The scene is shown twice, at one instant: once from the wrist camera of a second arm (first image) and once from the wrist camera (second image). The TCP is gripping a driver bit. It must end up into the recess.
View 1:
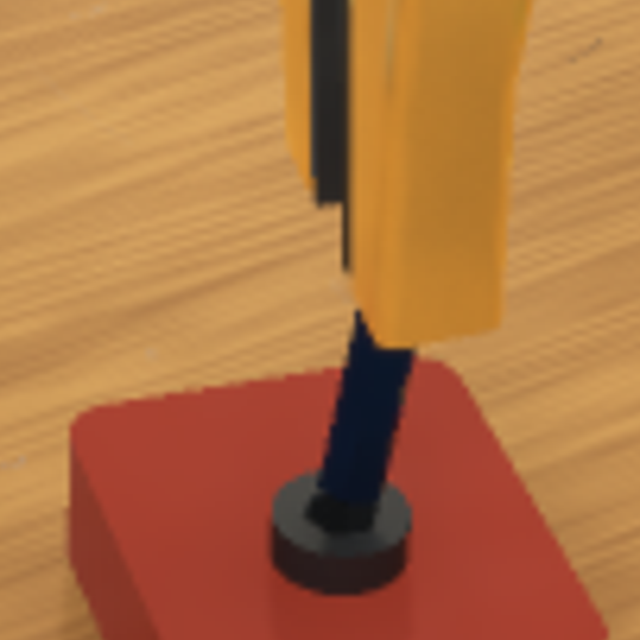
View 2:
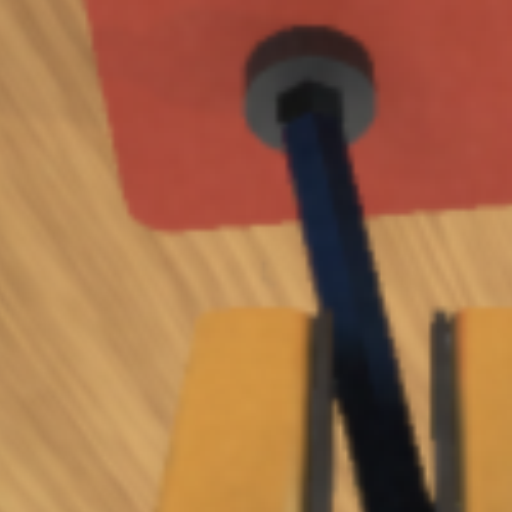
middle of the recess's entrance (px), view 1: (341, 511)
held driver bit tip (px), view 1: (349, 490)
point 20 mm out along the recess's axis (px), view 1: (356, 298)
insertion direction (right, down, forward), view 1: [-0.04, 0.80, 0.60]
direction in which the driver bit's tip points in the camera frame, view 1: [-0.19, 0.88, 0.43]
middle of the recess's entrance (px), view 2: (310, 107)
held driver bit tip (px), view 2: (311, 129)
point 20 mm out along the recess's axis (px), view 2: (319, 293)
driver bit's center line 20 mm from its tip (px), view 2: (359, 346)
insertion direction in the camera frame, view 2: [-0.08, -0.71, 0.70]
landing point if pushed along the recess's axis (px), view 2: (310, 113)
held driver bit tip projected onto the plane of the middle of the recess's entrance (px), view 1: (348, 510)

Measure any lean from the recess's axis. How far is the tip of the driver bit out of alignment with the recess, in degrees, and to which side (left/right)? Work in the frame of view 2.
8 degrees, left

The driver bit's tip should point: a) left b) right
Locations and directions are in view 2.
b

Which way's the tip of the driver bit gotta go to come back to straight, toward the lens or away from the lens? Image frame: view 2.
Away
